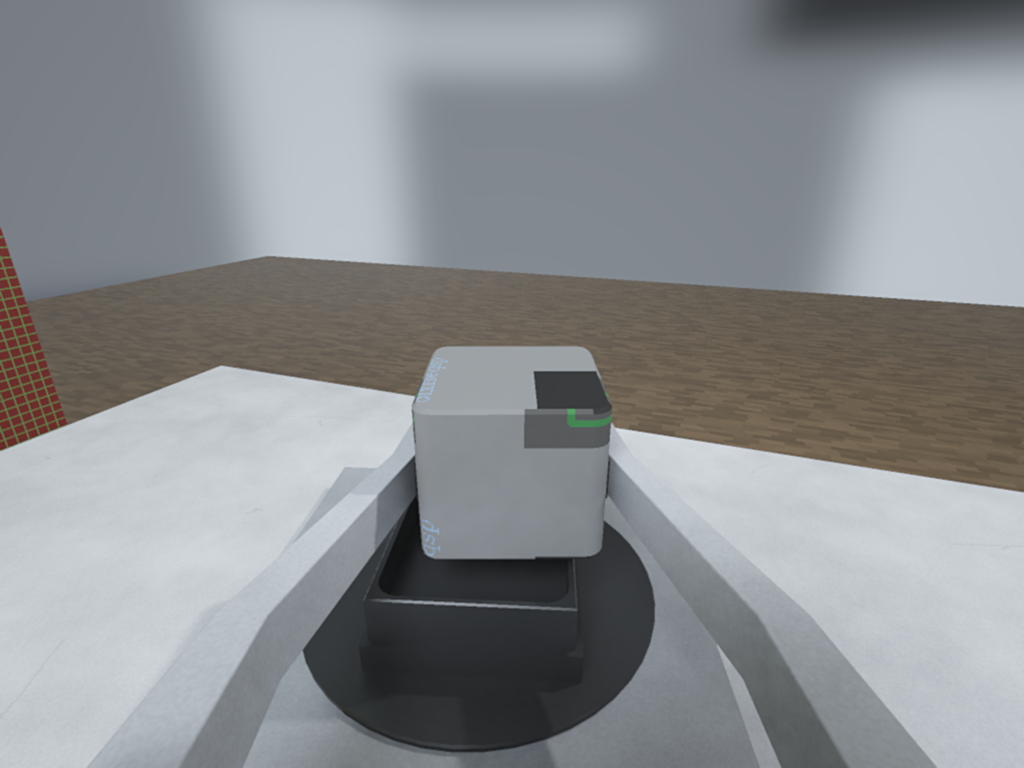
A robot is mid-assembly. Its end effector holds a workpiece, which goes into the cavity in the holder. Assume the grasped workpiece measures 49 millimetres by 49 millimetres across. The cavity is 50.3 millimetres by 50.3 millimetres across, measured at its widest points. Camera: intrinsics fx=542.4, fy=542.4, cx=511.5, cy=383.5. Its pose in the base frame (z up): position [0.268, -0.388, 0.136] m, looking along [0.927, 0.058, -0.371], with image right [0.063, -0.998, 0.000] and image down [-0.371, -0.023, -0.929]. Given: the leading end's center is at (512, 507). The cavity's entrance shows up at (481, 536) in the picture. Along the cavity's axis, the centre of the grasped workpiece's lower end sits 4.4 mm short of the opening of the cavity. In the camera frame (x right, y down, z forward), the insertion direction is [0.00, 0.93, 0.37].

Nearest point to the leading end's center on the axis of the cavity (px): (481, 524)

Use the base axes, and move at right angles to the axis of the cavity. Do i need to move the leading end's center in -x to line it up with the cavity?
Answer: Yes

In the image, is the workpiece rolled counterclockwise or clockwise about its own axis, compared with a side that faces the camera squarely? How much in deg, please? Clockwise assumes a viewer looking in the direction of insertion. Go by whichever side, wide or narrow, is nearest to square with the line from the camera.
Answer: 0°
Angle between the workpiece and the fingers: 89°
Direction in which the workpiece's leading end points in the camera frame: [0.00, 0.93, 0.38]
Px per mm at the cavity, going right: 3.4

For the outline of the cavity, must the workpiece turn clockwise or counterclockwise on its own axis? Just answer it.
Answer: Clockwise

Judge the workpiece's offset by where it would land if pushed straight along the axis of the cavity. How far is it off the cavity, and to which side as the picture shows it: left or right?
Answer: 9 mm to the right

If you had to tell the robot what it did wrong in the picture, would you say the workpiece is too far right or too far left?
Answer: I'd say it's too far right.
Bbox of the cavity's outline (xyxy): [372, 487, 570, 603]

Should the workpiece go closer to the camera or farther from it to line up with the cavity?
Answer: Closer

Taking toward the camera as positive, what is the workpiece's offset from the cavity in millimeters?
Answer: -8 mm

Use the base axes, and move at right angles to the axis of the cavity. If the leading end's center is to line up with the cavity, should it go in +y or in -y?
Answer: +y

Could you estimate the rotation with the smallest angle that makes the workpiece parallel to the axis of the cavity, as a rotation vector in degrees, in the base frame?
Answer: [0, 1, 0]

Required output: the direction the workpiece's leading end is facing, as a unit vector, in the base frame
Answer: [0.01, 0.00, -1.00]
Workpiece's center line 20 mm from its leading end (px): (511, 449)

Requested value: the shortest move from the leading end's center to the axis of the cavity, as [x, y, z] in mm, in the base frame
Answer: [-9.1, 8.5, 0.0]
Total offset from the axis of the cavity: 12 mm
